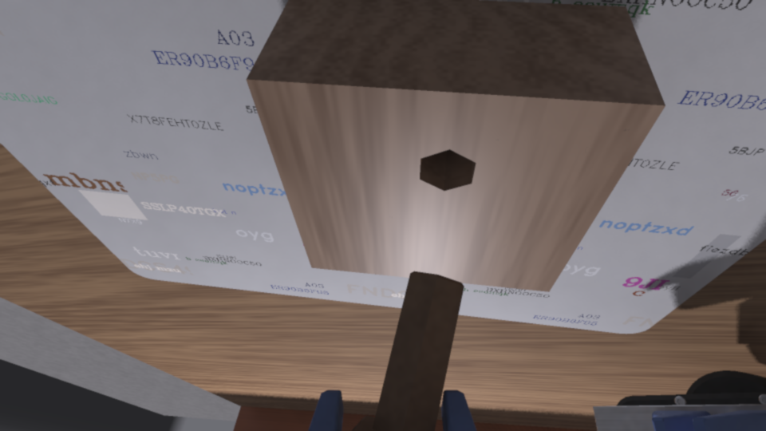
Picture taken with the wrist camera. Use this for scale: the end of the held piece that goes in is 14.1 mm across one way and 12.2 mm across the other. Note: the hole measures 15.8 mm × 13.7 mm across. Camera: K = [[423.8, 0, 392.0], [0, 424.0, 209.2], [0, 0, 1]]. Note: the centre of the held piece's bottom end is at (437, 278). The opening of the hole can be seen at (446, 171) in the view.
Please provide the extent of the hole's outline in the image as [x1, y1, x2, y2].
[419, 150, 475, 190]

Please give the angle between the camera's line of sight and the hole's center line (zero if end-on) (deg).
48°

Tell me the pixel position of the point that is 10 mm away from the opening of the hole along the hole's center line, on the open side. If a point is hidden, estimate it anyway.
(444, 202)

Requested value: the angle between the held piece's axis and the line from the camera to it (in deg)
81°

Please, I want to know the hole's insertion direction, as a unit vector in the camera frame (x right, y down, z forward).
[0.12, -0.80, 0.59]

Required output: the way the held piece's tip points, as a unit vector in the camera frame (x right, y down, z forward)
[0.25, -0.93, 0.28]

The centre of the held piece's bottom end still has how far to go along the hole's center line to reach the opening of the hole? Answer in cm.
2.72 cm

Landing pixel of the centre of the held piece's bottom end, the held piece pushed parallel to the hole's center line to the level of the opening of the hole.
(443, 188)

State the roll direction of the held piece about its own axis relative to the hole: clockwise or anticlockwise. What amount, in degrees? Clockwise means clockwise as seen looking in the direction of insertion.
0°

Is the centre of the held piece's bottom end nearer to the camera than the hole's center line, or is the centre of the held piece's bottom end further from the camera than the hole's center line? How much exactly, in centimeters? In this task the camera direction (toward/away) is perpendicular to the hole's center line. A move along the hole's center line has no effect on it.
further, 0.68 cm

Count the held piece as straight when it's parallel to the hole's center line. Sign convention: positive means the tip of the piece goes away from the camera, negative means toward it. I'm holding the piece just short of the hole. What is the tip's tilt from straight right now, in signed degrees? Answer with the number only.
-19

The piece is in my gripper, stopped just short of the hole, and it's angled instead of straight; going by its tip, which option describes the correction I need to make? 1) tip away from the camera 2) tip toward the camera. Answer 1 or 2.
1

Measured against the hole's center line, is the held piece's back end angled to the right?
no
